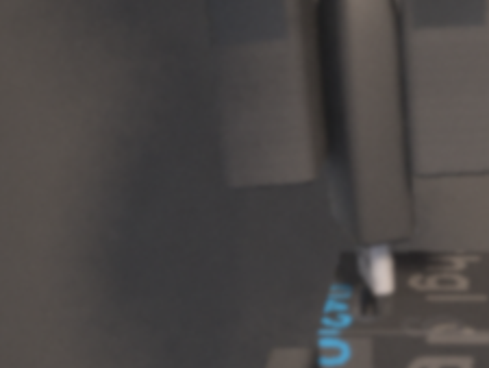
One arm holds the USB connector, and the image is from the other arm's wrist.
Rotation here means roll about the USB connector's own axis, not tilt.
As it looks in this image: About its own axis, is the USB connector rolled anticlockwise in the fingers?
yes

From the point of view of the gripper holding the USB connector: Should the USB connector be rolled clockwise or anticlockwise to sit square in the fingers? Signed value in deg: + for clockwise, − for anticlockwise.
19.6

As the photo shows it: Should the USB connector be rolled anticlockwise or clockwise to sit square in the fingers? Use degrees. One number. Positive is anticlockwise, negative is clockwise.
-19.6
